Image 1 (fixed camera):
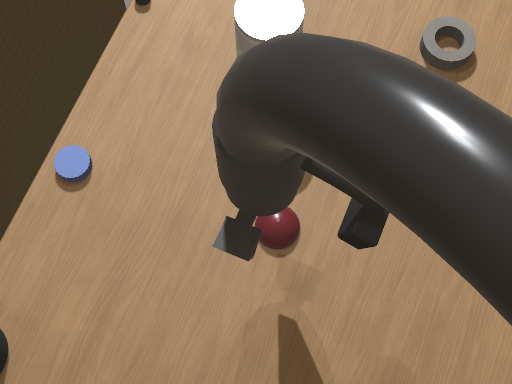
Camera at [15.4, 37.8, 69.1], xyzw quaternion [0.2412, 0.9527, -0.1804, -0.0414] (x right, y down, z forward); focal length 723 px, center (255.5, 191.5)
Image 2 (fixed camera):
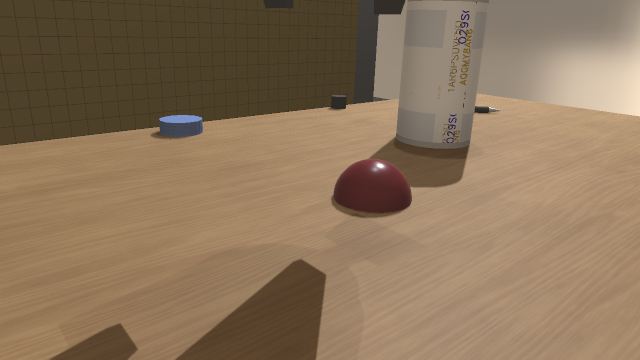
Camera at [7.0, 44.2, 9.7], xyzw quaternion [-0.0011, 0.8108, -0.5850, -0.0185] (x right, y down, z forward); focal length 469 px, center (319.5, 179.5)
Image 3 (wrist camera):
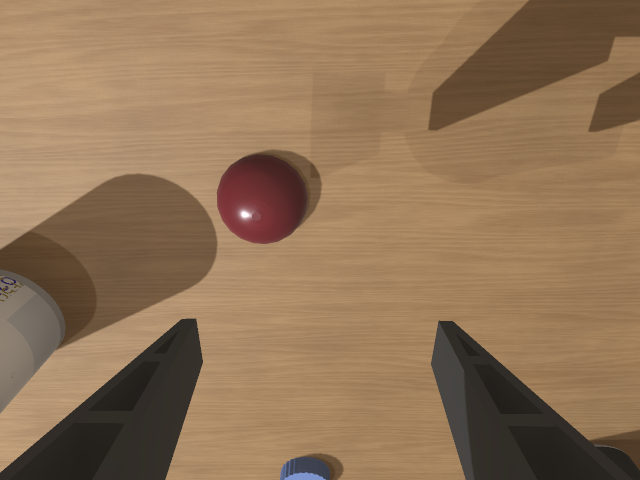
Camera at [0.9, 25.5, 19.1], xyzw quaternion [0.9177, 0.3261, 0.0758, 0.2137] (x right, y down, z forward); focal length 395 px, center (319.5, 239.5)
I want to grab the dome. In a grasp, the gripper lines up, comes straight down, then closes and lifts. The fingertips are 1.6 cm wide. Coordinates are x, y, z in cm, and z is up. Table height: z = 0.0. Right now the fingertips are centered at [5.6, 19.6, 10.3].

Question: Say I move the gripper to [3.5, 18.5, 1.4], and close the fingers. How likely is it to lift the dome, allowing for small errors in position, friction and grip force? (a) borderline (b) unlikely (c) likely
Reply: a

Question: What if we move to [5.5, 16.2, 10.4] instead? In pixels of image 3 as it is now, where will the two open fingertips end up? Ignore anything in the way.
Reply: [140, 408] and [356, 410]

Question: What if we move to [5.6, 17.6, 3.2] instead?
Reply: [219, 263] and [363, 265]

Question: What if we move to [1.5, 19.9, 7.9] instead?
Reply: [114, 216] and [332, 218]

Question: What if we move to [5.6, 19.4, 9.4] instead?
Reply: [204, 325] and [422, 326]
